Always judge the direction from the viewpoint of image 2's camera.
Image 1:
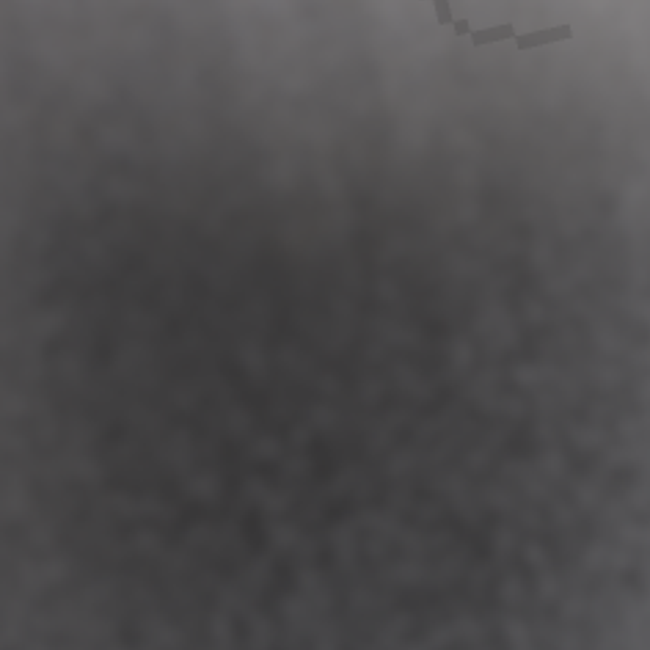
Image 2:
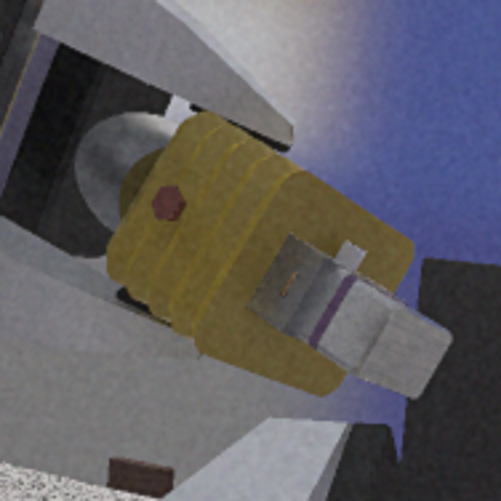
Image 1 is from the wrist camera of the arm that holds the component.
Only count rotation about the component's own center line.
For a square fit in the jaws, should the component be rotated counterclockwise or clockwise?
counterclockwise
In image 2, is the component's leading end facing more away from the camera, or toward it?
toward
